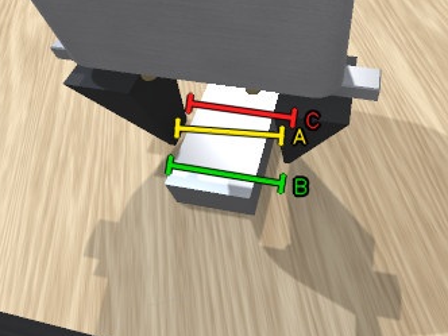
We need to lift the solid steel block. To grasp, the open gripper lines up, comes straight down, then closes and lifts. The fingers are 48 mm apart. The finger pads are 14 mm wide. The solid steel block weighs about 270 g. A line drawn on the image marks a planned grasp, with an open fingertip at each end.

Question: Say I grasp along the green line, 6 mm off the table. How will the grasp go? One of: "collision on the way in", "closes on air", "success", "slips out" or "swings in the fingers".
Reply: success
